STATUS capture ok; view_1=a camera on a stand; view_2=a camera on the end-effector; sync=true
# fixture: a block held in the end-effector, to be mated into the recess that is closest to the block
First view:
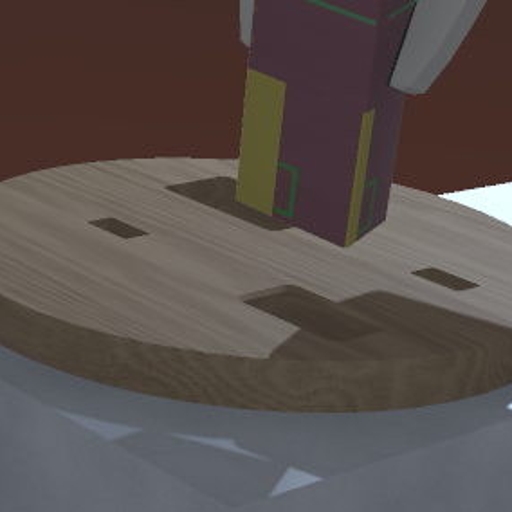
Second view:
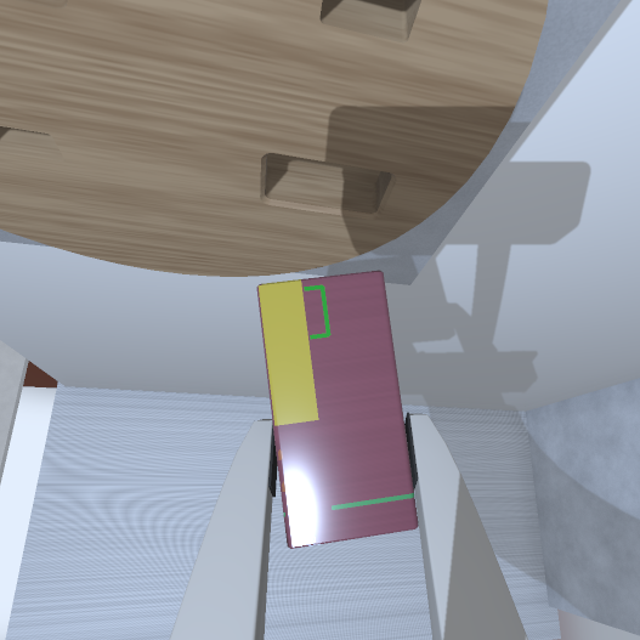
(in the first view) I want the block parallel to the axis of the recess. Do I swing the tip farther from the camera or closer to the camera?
closer
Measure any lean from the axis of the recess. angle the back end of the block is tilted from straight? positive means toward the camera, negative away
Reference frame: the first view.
+14.9°
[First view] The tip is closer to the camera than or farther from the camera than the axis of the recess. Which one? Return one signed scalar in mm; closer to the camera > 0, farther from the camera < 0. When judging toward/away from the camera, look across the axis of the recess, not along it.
4
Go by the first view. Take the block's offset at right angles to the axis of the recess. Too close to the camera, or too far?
Too close.
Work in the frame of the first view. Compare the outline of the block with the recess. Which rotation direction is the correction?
Clockwise
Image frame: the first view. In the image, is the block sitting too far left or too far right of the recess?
Left
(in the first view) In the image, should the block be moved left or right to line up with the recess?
Right
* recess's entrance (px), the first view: (312, 312)
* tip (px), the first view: (309, 210)
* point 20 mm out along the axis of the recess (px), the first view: (322, 238)
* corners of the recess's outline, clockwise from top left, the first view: (238, 297), (291, 285), (388, 326), (335, 340)
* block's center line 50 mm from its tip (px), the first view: (332, 29)
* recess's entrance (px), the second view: (326, 189)
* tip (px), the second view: (321, 285)
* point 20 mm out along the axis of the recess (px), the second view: (325, 249)
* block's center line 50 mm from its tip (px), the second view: (344, 459)
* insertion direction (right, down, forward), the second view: [-0.01, -0.95, 0.30]
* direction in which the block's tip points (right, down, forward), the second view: [-0.13, -0.99, 0.07]
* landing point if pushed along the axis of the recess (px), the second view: (323, 201)
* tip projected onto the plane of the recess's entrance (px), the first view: (296, 315)
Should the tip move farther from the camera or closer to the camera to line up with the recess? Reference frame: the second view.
closer
